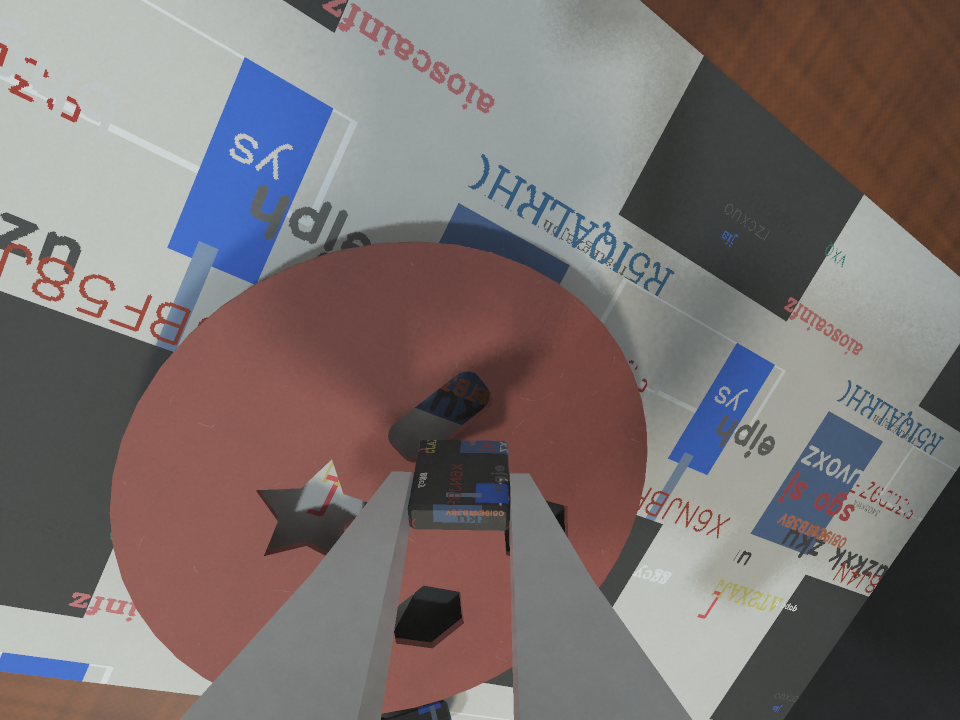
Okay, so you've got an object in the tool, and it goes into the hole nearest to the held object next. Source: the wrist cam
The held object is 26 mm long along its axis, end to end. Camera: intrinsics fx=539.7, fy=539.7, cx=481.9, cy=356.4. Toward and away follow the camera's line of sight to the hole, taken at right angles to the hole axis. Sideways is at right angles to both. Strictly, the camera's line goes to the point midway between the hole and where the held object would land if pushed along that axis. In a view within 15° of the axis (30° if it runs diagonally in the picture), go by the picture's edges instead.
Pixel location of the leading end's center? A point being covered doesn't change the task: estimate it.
(463, 449)

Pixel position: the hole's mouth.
(441, 417)

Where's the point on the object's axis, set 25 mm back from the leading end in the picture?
(459, 517)

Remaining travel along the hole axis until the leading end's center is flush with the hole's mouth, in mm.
5.7 mm

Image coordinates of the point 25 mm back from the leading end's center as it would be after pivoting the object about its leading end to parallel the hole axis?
(490, 496)

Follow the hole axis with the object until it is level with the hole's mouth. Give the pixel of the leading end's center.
(459, 440)

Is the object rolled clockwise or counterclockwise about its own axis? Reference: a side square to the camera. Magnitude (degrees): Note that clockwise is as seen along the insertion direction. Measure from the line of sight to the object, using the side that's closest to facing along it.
Counterclockwise, 4°

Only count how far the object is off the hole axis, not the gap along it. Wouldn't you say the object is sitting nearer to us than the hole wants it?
No

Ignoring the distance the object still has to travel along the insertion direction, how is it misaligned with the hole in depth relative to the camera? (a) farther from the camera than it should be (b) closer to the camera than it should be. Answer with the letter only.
a

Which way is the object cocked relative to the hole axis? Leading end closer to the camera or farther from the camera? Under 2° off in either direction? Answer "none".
Closer

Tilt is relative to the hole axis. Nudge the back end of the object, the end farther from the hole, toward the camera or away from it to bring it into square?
Toward the camera

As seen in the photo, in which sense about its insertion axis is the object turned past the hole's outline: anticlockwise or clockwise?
clockwise

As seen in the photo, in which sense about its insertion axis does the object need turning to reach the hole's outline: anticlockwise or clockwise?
anticlockwise

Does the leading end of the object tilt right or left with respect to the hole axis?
Right

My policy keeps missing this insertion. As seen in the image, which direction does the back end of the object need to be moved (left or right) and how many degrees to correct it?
Right, 21 degrees
